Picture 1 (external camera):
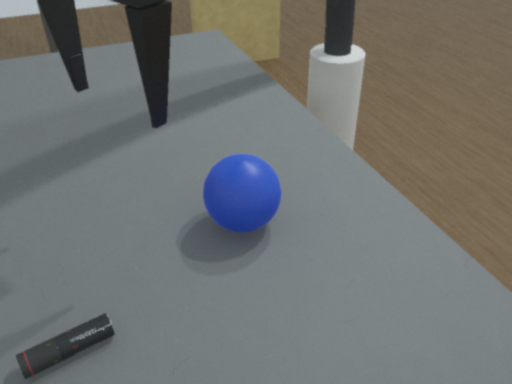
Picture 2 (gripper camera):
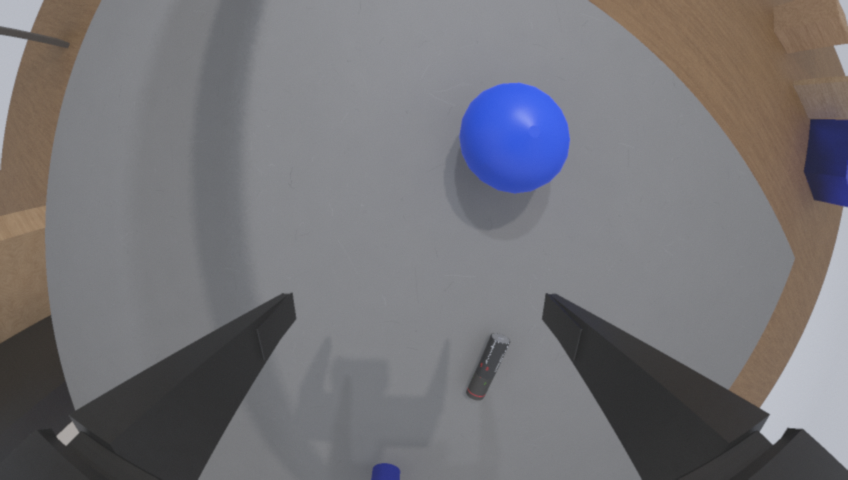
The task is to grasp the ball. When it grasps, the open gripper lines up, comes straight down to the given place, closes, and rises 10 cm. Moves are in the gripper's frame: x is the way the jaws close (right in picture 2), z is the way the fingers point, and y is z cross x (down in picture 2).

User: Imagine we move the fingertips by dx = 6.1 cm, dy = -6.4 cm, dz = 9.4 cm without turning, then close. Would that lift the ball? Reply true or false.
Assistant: true

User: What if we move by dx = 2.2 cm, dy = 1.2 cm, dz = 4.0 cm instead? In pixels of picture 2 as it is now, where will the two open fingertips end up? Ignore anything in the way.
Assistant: [367, 296] and [551, 293]

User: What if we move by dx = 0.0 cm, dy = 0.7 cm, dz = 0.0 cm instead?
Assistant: [297, 322] and [540, 322]

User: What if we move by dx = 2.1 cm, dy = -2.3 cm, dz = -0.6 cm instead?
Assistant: [339, 252] and [607, 251]

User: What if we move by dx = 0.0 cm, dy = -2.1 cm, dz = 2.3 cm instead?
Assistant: [309, 240] and [529, 240]
